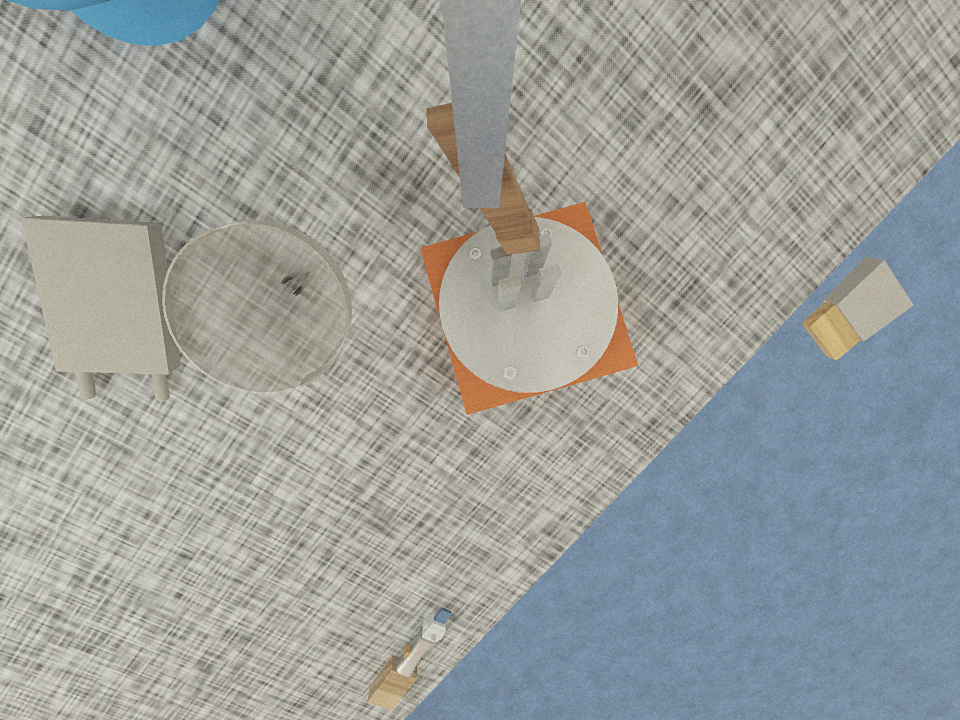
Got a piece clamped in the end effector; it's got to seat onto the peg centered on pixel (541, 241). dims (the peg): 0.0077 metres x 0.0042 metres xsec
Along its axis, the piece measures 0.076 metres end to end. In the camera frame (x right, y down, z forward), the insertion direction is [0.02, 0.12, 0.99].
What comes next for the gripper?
Swing the piece's rear end 15 degrees right, pivoting on its leading end. Roll it 14 degrees counterclockwise, as seen from its rear end. Shift the piece 6.6 mm right and 3.9 mm away from the camera. Then guide it straight on.
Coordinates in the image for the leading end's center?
(522, 241)
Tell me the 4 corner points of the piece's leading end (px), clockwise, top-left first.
(505, 231), (539, 227), (540, 250), (506, 255)
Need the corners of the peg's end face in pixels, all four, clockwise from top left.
(529, 238), (549, 233), (552, 243), (533, 249)
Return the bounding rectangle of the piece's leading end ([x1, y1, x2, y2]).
[505, 227, 540, 255]
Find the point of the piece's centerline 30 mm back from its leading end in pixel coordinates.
(503, 204)
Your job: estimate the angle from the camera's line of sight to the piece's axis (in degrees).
25 degrees
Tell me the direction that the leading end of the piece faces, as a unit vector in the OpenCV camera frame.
[0.28, 0.16, 0.95]
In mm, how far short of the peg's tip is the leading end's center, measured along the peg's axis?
6.3 mm
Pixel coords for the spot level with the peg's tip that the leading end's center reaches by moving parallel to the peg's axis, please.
(521, 246)
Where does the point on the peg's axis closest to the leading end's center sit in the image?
(542, 235)
